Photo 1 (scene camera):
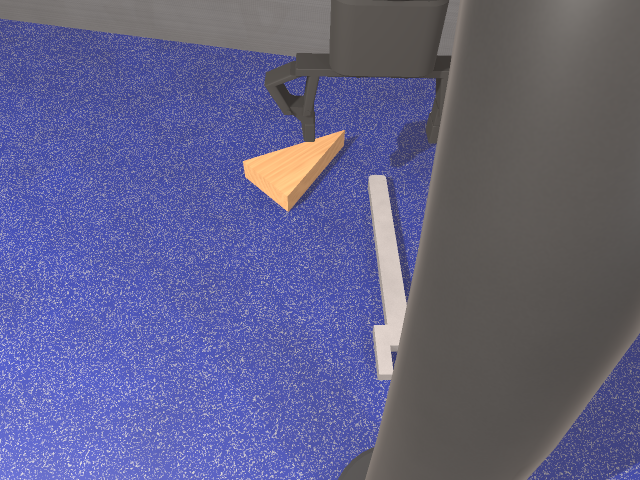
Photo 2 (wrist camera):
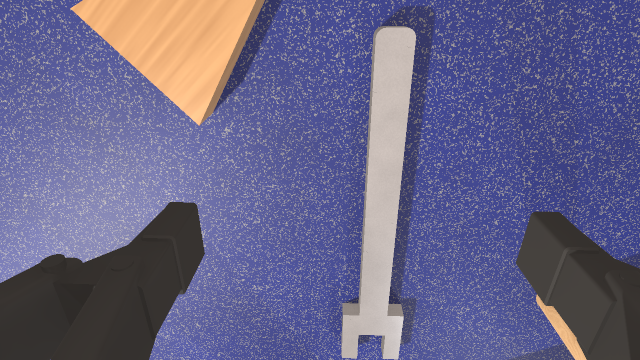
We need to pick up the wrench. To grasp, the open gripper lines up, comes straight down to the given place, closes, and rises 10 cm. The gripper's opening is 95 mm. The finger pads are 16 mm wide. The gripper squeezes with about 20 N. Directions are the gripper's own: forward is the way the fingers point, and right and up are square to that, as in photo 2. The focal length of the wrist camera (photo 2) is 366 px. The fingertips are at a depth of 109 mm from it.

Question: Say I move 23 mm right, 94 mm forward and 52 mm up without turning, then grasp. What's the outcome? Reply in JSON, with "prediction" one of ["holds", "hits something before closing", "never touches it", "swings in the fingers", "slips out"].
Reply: {"prediction": "swings in the fingers"}

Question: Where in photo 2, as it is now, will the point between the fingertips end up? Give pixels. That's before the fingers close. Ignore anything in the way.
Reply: [402, 23]

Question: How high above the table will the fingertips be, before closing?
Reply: 8 mm
